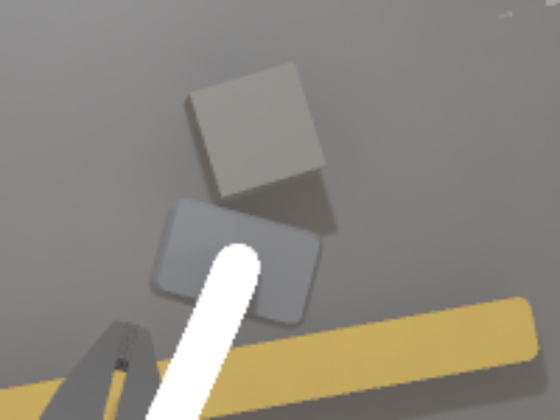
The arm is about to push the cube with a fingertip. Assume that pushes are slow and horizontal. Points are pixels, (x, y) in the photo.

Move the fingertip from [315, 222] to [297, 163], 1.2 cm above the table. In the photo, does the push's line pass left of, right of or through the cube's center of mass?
Right of it

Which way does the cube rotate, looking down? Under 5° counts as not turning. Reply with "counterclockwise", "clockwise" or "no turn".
counterclockwise
